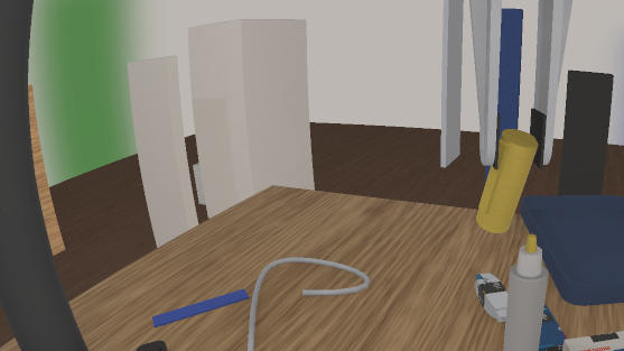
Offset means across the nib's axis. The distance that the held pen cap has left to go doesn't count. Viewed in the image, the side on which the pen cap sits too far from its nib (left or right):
Left
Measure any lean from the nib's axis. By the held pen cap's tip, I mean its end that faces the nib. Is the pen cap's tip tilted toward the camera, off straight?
No.
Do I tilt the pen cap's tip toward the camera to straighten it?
Yes.
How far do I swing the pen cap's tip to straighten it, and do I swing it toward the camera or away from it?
11.8°, toward the camera
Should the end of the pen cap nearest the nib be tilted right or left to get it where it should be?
right
